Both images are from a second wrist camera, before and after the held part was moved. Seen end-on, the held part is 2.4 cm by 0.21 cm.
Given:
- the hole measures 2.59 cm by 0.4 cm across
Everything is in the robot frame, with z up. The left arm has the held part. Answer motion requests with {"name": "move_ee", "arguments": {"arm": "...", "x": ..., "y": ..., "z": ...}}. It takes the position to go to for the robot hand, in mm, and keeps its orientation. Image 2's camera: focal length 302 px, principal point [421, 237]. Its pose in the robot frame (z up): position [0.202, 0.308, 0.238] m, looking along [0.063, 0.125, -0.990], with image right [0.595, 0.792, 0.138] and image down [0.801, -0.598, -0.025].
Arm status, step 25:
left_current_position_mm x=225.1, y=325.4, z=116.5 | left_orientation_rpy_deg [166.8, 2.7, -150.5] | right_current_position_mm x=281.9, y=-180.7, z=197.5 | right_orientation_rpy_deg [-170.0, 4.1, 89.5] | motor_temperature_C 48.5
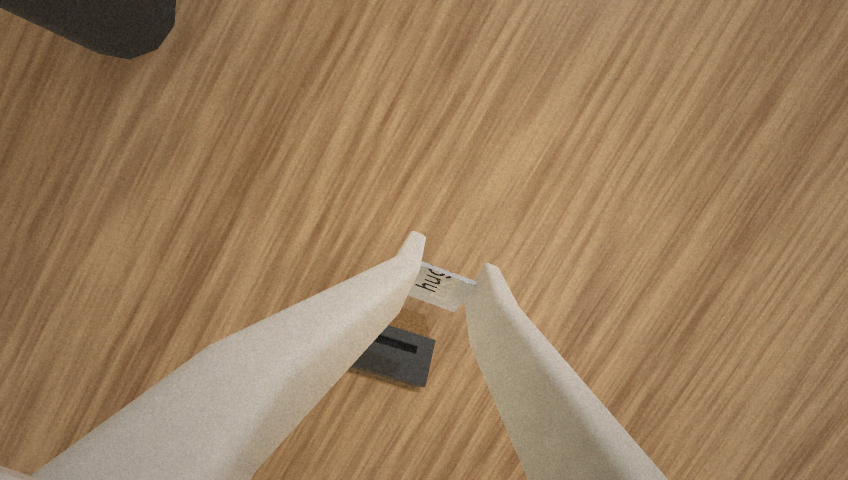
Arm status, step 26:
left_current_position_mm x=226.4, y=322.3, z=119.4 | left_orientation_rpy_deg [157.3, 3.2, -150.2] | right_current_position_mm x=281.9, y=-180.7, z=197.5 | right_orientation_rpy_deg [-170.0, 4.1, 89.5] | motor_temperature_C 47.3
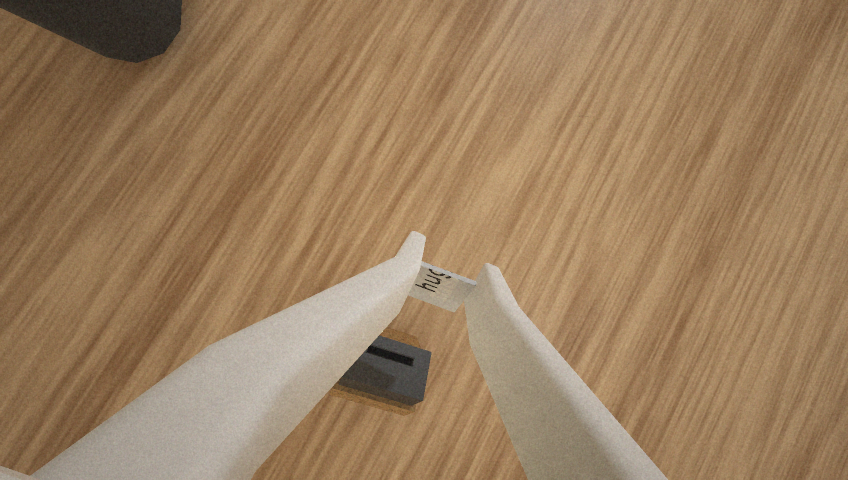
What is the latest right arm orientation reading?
[-170.0, 4.1, 89.5]
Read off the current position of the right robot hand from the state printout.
x=281.9, y=-180.7, z=197.5
